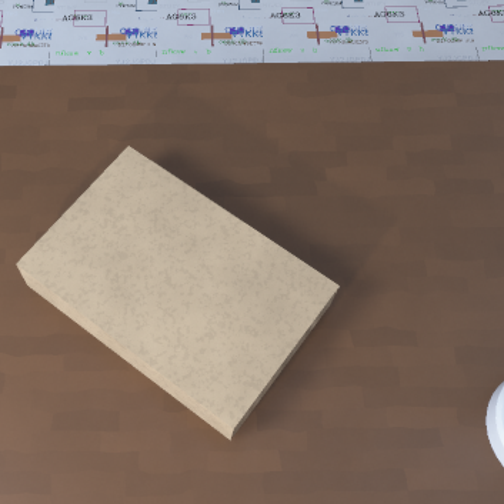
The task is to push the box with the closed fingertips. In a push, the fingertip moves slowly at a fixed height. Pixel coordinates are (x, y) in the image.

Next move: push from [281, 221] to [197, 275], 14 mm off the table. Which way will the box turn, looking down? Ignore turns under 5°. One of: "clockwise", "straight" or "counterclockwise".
straight
